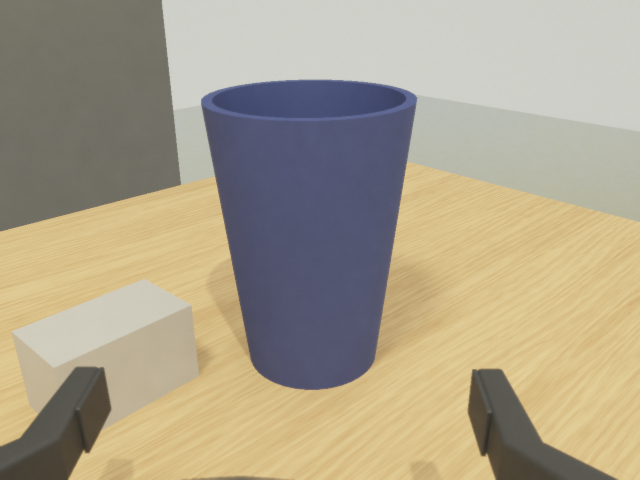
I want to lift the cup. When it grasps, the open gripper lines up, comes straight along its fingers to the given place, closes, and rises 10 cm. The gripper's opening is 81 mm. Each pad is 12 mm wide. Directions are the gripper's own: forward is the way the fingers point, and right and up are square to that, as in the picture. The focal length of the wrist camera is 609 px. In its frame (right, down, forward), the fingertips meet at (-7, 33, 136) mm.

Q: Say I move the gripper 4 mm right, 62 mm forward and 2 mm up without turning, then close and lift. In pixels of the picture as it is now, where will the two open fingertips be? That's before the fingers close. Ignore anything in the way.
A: (186, 261) and (442, 262)

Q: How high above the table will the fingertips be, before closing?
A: 52 mm

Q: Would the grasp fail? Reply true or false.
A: true
